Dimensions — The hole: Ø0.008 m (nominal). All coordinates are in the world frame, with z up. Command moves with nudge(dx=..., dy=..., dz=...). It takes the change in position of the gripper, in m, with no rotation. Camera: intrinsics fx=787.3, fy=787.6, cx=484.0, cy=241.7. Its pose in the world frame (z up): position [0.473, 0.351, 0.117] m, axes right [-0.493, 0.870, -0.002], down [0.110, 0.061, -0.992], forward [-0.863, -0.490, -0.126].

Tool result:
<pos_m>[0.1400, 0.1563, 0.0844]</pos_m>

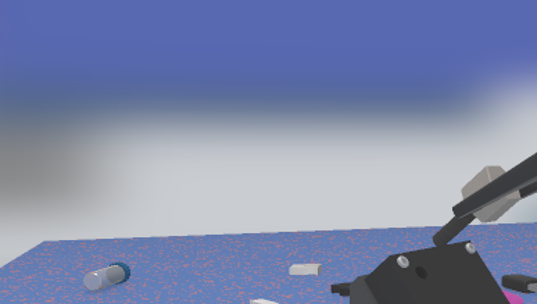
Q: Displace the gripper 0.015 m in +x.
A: nudge(dx=0.0150, dy=0.0000, dz=0.0000)
